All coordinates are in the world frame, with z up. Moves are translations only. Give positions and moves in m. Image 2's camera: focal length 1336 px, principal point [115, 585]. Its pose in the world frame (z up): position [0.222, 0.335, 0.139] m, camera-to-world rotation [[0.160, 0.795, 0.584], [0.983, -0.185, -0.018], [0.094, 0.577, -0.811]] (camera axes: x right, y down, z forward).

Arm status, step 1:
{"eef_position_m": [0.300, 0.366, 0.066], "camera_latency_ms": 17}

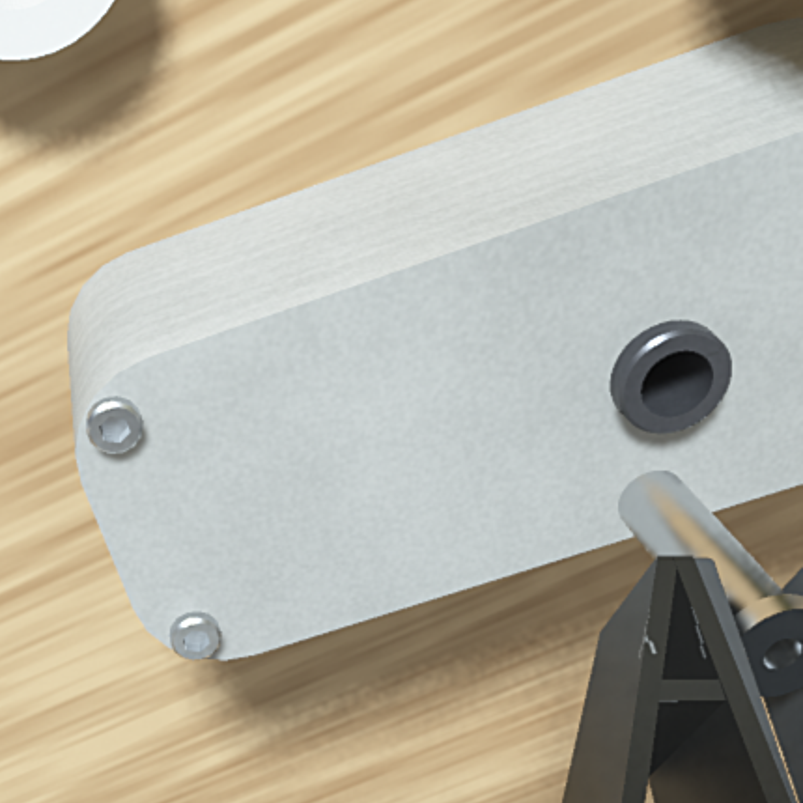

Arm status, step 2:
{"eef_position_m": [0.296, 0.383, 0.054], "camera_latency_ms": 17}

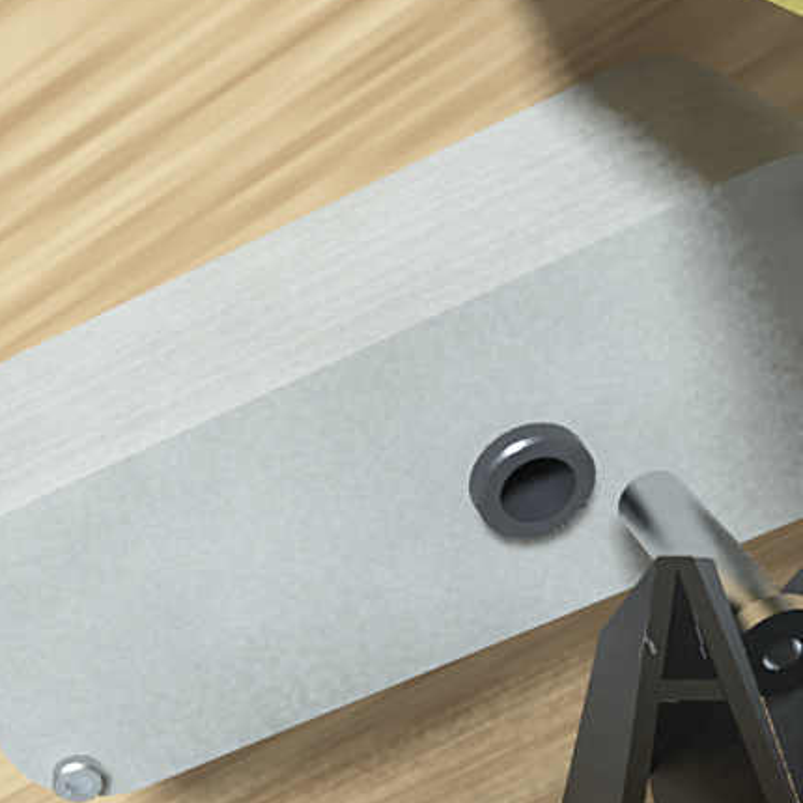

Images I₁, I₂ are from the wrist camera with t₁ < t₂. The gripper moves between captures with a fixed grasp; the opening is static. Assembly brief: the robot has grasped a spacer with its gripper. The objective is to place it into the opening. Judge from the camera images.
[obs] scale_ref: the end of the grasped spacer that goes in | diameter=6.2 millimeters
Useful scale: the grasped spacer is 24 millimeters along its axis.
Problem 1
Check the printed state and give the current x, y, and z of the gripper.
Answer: [0.296, 0.383, 0.054]
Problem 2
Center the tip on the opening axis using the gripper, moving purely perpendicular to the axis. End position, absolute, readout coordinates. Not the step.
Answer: [0.296, 0.374, 0.054]
